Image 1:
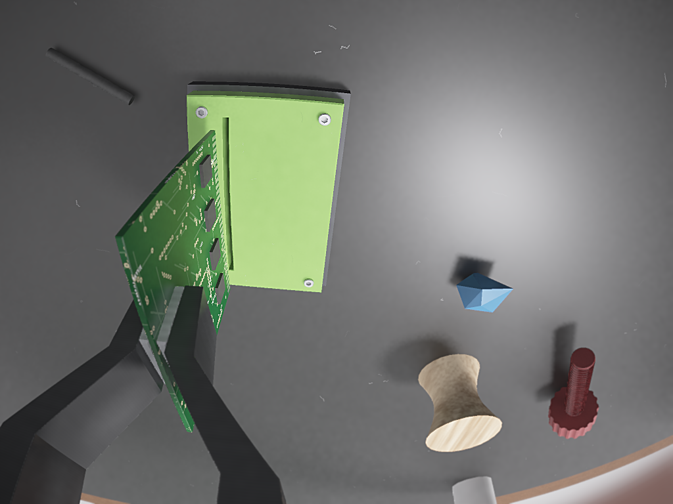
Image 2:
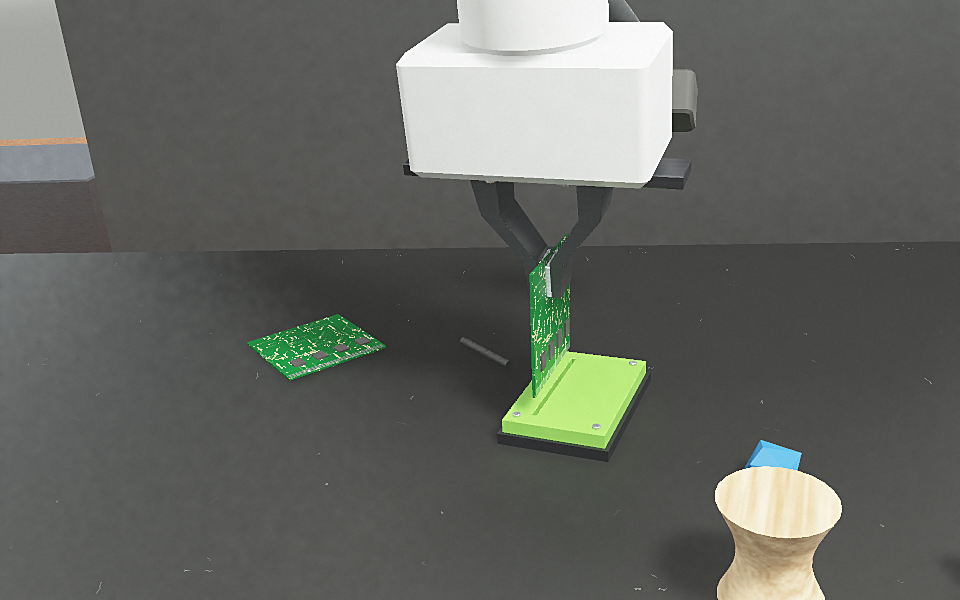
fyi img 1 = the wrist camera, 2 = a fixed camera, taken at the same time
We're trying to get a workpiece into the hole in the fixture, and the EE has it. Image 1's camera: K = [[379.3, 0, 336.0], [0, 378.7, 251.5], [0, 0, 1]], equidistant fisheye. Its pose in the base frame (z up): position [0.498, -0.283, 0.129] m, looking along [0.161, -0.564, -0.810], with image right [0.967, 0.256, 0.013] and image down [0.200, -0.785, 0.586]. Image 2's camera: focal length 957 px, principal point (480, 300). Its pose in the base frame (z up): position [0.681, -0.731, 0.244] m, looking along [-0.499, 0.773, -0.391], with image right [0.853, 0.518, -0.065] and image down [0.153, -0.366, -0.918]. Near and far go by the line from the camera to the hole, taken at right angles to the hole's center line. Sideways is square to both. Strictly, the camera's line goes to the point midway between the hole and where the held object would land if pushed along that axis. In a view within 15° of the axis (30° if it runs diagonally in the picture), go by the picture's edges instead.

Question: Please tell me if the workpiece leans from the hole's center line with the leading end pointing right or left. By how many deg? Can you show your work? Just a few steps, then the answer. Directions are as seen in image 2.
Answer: Leading end at (552, 370)
50 mm back along its center line: (551, 277)
If it were straight, that would be at (548, 278)
The difference has a component of 2.3 px right
At about 2.08 px/mm, that's 2.3 / 2.08 = 1.1 mm
Its back end leans asin(1.1 / 50) = 1° that way, so its leading end points left
Answer: left, 1°
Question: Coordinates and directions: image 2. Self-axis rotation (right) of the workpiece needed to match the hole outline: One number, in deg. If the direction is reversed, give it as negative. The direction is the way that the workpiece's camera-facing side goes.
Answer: -3
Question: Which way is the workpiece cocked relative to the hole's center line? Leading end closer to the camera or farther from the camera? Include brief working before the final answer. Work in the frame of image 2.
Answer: Leading end at (552, 370)
50 mm back along its center line: (551, 277)
If it were straight, that would be at (548, 278)
The difference has a component of 1.2 px farther from the camera
At about 0.78 px/mm, that's 1.2 / 0.78 = 1.5 mm
Its back end leans asin(1.5 / 50) = 2° that way, so its leading end points closer to the camera
Answer: closer
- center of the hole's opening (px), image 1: (227, 202)
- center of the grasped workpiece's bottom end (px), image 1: (219, 218)
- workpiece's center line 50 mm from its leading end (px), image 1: (174, 321)
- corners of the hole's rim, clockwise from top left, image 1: (222, 119), (228, 119), (233, 269), (228, 269)
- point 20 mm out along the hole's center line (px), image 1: (212, 232)
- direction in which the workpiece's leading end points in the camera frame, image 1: [-0.03, -0.56, 0.83]
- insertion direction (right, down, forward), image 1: [-0.01, -0.59, 0.81]
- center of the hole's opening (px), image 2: (554, 385)
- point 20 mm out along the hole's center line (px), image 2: (553, 349)
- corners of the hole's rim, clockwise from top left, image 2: (571, 358), (575, 359), (536, 414), (532, 414)
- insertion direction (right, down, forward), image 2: [0.06, 0.92, 0.39]
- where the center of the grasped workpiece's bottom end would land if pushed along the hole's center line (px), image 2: (552, 386)
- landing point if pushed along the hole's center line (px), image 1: (225, 205)
